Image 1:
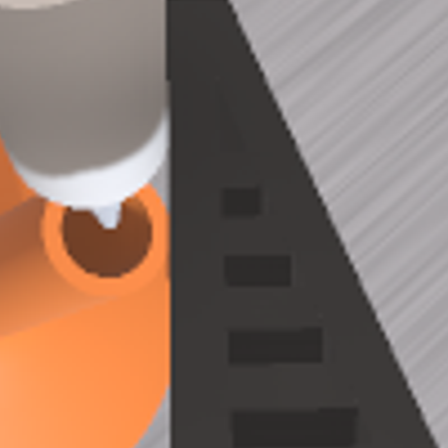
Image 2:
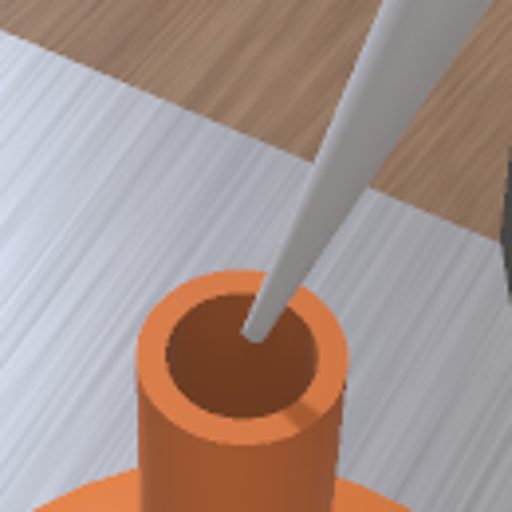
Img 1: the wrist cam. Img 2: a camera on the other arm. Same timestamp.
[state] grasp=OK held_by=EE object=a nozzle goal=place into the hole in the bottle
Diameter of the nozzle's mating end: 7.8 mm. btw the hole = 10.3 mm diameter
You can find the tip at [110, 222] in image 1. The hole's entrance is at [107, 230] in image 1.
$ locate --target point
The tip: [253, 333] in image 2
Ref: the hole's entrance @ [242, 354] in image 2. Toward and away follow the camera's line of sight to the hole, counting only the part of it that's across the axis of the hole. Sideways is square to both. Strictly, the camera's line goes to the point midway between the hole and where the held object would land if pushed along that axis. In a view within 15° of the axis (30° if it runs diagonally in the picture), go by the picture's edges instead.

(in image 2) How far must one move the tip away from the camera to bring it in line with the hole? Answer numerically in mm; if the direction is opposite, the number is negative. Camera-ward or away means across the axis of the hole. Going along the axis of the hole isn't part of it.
0.2
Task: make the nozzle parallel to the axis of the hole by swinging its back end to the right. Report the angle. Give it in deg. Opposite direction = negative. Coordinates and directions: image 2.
-18.3
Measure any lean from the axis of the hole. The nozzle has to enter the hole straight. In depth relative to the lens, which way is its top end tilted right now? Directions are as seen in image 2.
Away from the lens
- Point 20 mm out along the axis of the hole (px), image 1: [168, 201]
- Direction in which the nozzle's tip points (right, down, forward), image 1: [-0.02, 0.20, 0.98]
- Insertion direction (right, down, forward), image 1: [-0.35, 0.19, 0.92]
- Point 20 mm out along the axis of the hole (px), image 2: [249, 165]
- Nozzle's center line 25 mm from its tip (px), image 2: [401, 63]
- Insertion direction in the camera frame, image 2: [-0.01, 0.60, 0.80]
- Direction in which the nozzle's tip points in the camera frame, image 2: [-0.33, 0.65, 0.69]
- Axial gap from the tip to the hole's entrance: 2.8 mm
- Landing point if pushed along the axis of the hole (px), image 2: [252, 357]
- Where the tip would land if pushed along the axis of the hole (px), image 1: [102, 225]
